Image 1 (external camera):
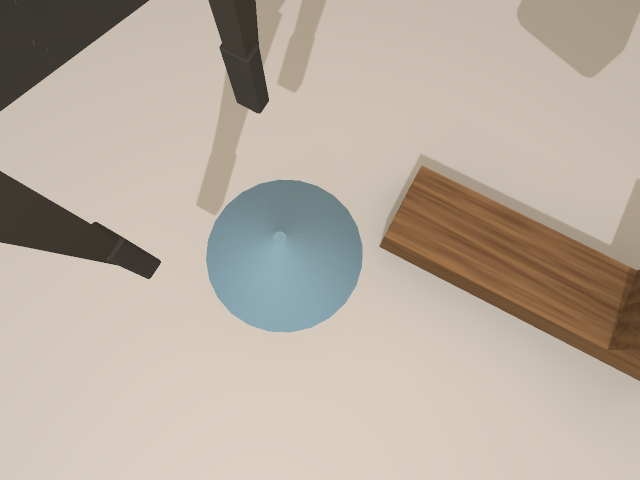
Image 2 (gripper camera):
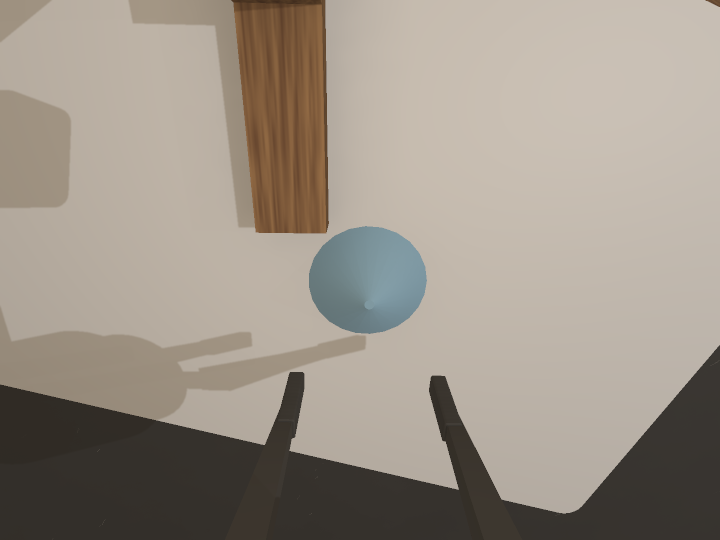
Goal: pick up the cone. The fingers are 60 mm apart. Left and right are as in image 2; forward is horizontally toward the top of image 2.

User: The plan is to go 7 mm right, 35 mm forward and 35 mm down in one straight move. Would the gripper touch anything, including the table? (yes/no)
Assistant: no
